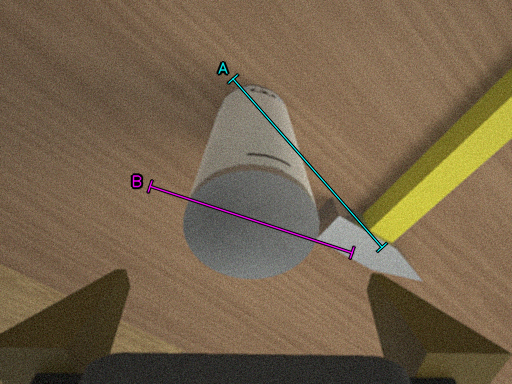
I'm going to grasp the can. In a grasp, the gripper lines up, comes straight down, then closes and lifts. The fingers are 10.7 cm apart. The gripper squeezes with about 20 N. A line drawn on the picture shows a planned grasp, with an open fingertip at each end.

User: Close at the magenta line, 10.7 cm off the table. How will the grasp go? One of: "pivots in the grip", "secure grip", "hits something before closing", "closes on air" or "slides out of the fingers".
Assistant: secure grip
